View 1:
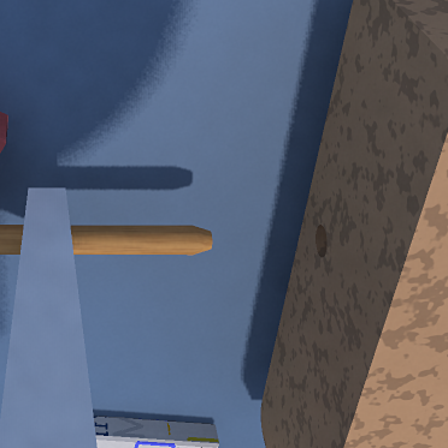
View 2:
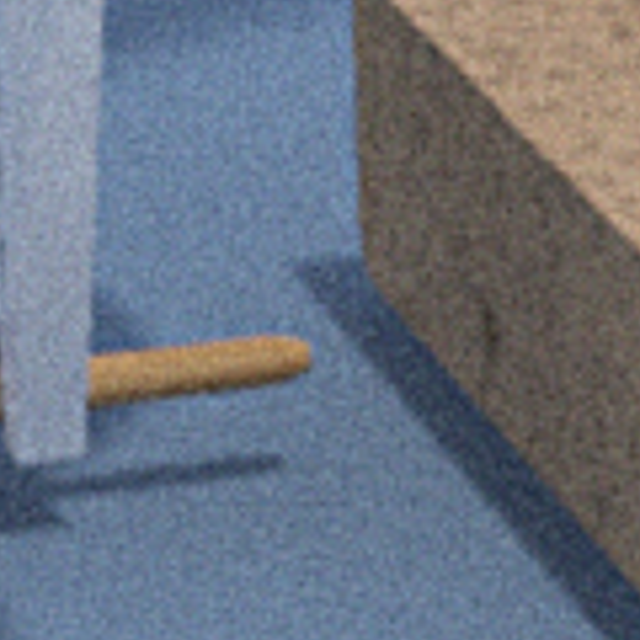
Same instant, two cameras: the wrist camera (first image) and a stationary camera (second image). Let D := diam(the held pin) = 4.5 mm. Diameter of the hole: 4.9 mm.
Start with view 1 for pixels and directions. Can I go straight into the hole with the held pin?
Yes. It's lined up and straight, so guide it straight in.
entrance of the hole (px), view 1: (321,241)
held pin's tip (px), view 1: (210,240)
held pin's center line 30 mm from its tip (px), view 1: (12,239)
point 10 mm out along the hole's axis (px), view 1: (255,241)
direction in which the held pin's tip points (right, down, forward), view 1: [1.00, 0.00, 0.00]
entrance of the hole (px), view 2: (490,335)
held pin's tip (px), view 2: (306,356)
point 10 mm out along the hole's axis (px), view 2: (382,348)
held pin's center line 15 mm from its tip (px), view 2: (139,377)
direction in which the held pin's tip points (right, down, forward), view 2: [0.92, -0.16, 0.35]
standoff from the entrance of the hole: 16.8 mm
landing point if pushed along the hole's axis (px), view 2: (490,334)
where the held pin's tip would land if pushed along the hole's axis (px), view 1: (321,240)
